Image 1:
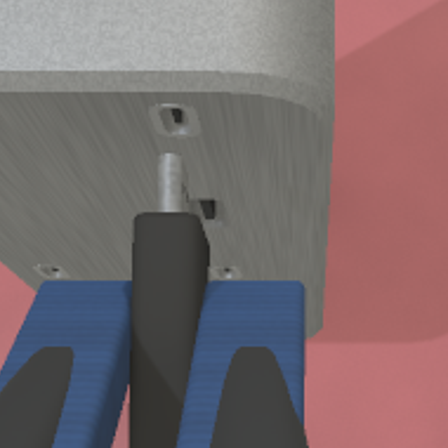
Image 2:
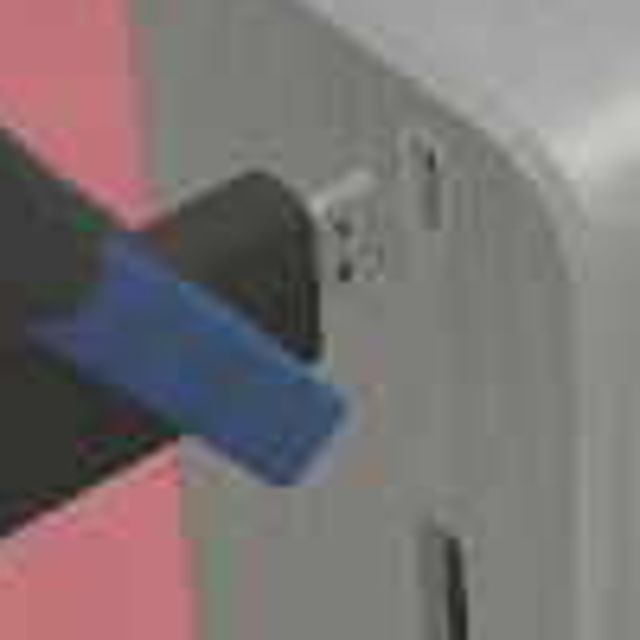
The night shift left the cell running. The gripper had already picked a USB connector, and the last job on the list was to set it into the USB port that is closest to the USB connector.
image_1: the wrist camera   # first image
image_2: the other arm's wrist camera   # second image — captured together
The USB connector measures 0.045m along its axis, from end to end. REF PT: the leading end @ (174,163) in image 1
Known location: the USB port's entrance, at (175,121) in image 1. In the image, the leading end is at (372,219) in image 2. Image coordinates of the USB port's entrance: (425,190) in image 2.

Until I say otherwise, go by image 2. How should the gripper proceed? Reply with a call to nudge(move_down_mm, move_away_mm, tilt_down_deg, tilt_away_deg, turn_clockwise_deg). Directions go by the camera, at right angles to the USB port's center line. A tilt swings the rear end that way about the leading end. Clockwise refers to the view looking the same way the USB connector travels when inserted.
nudge(0.0, -0.1, 0, 0, 0)

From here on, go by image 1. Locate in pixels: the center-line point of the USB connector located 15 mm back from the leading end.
(171,303)

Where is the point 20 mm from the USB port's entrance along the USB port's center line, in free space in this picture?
(171,308)

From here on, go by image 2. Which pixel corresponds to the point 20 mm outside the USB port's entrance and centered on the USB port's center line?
(185,319)

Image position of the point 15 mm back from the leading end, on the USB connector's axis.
(191,317)

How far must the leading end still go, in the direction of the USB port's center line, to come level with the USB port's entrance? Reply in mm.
4.5 mm

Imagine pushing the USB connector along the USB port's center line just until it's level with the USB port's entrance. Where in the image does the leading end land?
(424,191)

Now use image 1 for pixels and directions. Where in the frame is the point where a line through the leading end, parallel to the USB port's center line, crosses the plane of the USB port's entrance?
(174,121)
